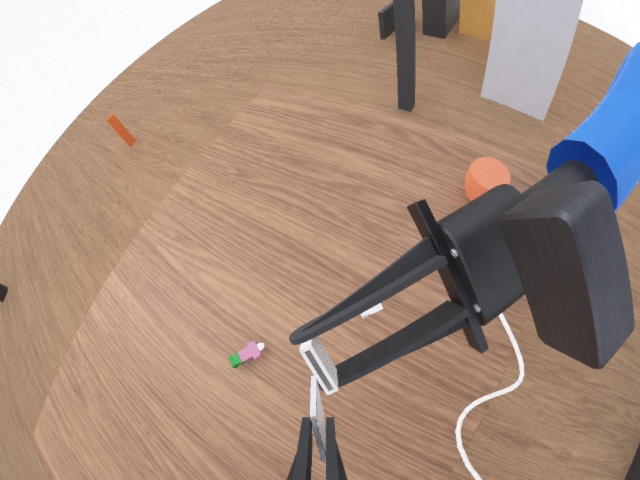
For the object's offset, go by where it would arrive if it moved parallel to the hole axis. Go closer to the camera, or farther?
Closer.
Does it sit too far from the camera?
Yes.
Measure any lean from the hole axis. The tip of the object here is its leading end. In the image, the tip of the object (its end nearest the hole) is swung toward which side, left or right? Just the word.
left
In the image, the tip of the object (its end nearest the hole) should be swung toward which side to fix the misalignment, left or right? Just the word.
right
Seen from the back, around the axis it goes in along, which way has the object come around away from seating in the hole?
Clockwise
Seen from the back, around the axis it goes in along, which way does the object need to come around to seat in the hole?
Counterclockwise
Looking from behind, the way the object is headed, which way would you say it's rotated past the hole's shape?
Clockwise.
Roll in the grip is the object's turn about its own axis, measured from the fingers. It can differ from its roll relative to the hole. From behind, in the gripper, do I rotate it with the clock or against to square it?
with
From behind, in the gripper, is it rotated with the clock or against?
against
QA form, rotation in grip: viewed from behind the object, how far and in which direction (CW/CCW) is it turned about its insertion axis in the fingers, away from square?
9° CCW
